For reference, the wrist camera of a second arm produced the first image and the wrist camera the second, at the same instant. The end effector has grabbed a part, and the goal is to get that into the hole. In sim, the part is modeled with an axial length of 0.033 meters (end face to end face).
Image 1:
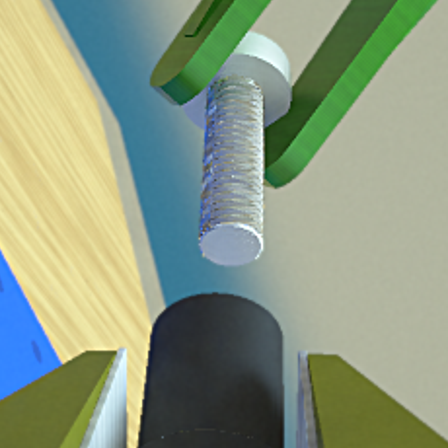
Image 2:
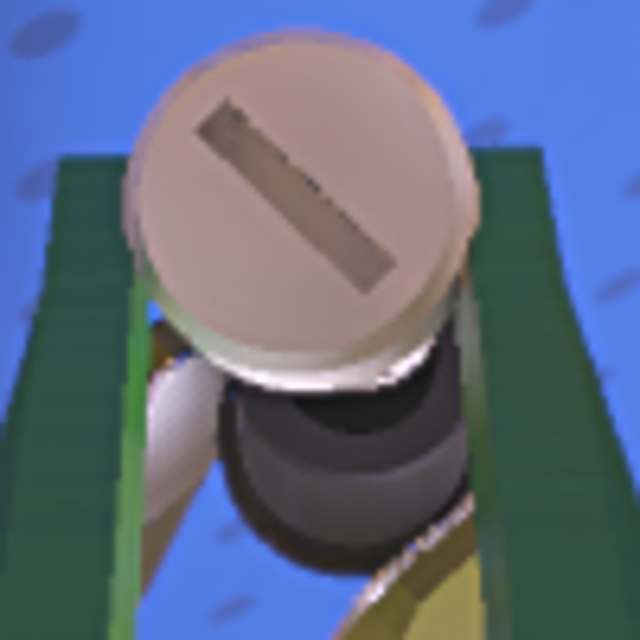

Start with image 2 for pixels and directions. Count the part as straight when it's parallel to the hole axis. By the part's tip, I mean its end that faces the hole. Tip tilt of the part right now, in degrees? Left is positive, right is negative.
-6°
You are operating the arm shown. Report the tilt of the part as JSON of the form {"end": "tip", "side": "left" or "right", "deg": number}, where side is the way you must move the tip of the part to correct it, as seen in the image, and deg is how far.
{"end": "tip", "side": "left", "deg": 6}
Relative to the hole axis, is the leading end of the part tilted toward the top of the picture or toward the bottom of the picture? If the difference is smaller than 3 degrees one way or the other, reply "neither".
up
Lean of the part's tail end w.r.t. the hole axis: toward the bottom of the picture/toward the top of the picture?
down
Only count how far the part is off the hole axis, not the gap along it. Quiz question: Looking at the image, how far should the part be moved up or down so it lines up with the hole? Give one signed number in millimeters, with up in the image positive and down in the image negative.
+1.3 mm
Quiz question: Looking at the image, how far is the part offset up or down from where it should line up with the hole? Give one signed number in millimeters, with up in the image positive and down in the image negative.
-1.3 mm
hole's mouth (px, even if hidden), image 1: (217, 338)
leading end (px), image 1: (230, 246)
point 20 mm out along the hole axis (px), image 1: (223, 223)
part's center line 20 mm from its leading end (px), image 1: (234, 132)
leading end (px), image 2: (365, 314)
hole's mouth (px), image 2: (357, 356)
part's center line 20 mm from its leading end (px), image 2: (326, 248)
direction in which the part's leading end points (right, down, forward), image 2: [0.14, 0.25, 0.96]
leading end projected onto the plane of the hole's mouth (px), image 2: (362, 378)
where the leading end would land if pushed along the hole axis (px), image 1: (226, 334)
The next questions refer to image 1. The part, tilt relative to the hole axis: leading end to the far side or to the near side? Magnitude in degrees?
8 degrees to the far side
